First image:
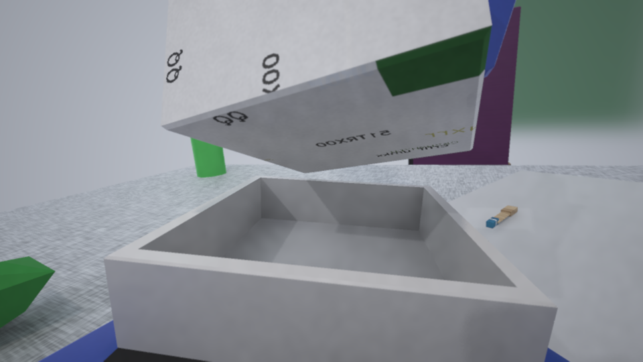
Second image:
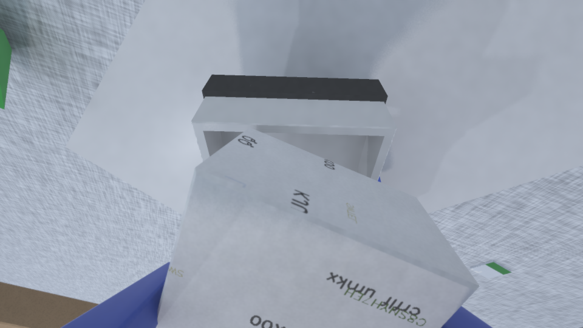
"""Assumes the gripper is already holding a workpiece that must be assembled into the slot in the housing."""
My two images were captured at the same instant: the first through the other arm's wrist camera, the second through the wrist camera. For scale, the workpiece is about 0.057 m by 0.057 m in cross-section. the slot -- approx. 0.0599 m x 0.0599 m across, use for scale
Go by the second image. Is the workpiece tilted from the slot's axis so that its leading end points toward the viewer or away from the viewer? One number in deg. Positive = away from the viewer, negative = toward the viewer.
22
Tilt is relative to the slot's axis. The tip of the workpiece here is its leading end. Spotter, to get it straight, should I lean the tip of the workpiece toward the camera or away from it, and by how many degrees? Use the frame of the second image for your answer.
Toward the camera, 22°
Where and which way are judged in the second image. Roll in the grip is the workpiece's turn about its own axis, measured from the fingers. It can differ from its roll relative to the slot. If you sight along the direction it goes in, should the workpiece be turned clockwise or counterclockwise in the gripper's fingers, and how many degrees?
Counterclockwise, 20 degrees
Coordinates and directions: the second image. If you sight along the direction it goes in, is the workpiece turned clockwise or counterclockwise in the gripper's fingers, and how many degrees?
Clockwise, 20 degrees
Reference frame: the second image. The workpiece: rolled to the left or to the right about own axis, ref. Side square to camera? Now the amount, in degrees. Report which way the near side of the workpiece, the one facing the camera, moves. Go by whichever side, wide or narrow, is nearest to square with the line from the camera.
Right, 14 degrees
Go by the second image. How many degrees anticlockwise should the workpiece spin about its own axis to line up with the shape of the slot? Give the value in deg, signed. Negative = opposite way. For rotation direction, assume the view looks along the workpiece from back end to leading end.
19
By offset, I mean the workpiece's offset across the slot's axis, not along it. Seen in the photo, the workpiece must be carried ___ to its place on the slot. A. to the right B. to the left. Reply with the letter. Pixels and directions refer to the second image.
B
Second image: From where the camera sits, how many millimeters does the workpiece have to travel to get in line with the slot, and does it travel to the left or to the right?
3.2 mm, to the left
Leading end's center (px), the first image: (346, 142)
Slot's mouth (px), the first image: (330, 207)
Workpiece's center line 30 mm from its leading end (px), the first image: (340, 32)
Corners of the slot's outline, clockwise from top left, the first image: (137, 249), (260, 177), (424, 187), (517, 287)
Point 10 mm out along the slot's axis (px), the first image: (332, 169)
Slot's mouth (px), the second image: (291, 193)
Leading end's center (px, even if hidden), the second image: (299, 229)
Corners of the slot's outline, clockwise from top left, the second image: (203, 130), (384, 136), (351, 235), (229, 231)
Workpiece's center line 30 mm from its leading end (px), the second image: (287, 300)
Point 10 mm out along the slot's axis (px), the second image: (291, 213)
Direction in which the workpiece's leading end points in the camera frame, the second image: [0.13, -0.34, 0.93]
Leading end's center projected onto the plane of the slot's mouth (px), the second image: (299, 193)
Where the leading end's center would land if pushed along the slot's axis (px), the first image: (342, 208)
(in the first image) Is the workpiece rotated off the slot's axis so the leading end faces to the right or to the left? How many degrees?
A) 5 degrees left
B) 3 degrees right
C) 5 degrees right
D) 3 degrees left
C
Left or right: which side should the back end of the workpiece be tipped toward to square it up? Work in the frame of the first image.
Right
